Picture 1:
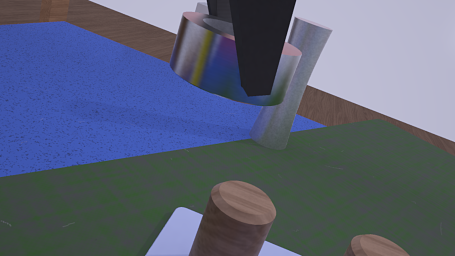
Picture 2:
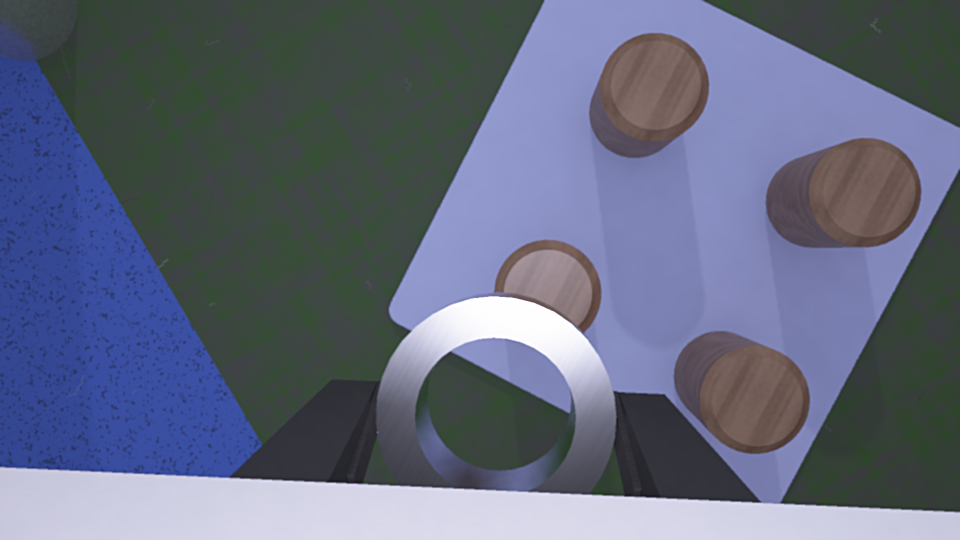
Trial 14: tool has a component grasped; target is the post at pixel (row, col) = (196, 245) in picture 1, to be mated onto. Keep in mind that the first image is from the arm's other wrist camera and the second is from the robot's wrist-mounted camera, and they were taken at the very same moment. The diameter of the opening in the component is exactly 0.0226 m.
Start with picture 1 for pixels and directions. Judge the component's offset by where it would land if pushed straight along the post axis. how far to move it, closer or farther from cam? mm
closer, 2 mm
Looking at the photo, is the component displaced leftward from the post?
Yes
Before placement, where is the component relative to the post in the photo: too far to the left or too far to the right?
It's too far to the left.
